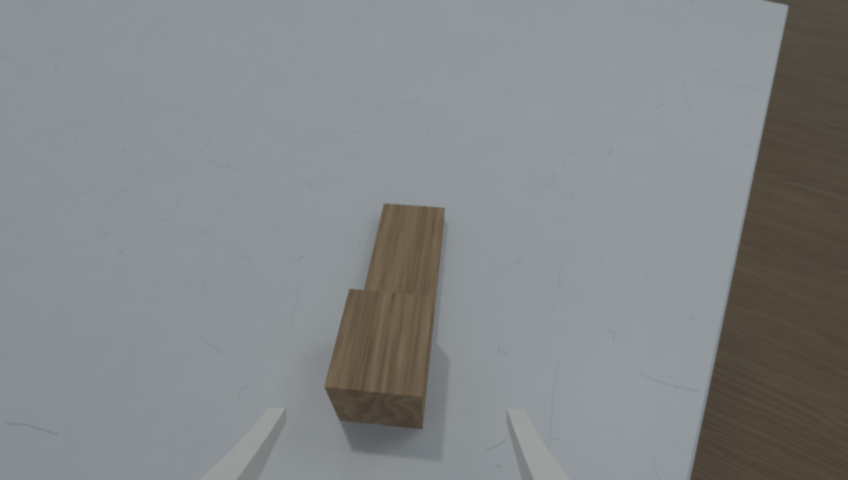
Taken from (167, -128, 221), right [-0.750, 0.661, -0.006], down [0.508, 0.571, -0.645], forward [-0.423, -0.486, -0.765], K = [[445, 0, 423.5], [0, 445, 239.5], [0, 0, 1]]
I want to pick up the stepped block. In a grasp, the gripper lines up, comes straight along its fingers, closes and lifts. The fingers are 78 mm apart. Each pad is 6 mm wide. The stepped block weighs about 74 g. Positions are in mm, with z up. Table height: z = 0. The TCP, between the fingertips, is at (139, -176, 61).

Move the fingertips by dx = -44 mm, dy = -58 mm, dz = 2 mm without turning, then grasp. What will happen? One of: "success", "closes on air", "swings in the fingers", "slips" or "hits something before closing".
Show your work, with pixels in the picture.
Open fingertips: (306, 250) and (477, 251)
Their height above the table: 62 mm
Way in: clear.
Between the pads: nothing. They close 25 mm to the side of it.
Answer: closes on air
